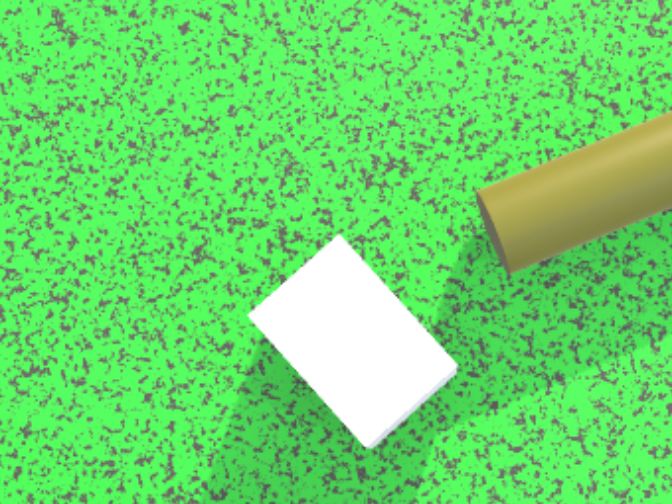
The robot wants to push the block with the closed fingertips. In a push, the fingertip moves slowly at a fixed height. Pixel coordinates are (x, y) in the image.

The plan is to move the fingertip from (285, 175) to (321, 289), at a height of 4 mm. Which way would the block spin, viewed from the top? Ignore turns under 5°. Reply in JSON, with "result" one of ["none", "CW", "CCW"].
{"result": "none"}
